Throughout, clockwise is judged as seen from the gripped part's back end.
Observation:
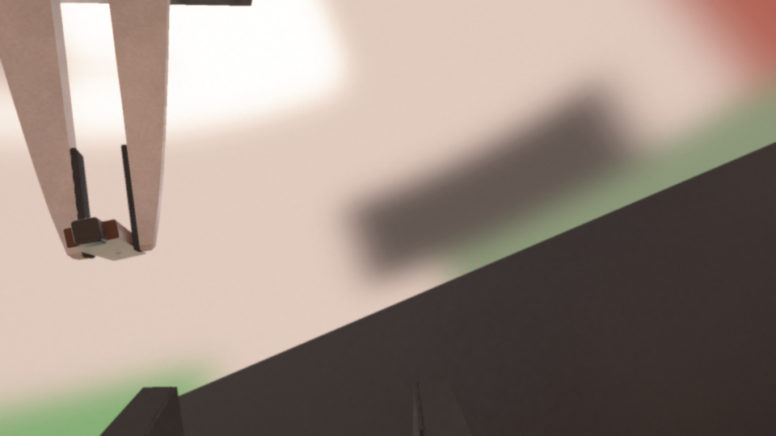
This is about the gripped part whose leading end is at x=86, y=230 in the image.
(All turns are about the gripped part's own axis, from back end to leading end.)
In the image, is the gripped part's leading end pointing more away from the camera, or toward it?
toward
